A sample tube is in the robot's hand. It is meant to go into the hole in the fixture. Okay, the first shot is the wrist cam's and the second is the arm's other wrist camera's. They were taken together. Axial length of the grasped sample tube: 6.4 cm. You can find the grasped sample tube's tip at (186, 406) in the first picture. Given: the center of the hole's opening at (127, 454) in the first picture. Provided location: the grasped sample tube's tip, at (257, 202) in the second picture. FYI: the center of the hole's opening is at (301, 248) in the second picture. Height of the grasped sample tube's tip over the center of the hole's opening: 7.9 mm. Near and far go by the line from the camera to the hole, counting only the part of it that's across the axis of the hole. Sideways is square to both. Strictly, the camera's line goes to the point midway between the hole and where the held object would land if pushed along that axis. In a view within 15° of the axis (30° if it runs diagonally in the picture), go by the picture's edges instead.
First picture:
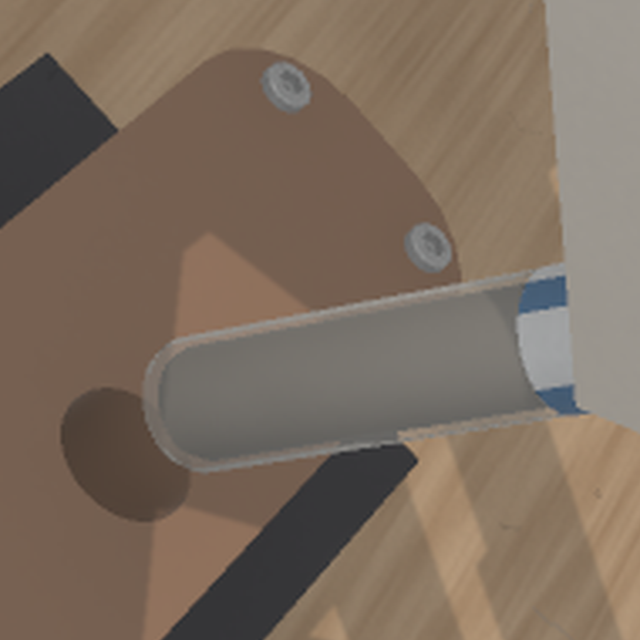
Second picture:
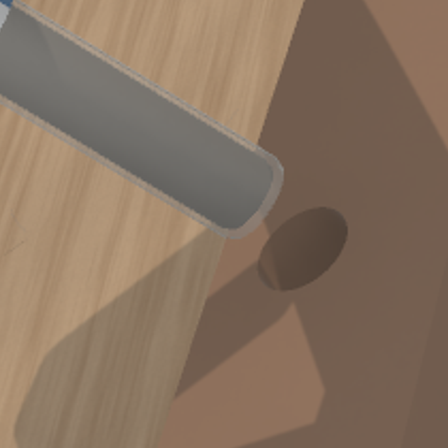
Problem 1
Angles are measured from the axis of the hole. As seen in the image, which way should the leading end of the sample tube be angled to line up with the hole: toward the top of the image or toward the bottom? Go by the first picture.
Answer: bottom
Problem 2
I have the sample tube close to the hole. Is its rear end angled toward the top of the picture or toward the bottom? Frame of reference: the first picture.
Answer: Bottom
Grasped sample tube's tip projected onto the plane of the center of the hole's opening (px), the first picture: (127, 454)
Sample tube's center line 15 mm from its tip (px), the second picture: (131, 125)
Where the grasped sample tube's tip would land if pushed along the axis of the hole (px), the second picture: (301, 248)
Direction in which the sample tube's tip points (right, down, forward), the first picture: [-0.86, 0.06, 0.51]
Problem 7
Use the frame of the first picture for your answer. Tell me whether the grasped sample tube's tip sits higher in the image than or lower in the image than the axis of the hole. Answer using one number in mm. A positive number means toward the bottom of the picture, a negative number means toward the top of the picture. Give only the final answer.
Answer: 0
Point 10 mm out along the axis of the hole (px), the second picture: (245, 189)
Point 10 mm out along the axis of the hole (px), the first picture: (202, 393)
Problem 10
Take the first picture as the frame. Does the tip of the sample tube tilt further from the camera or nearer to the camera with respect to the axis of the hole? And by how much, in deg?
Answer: 1 degree nearer
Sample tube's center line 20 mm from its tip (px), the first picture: (415, 366)
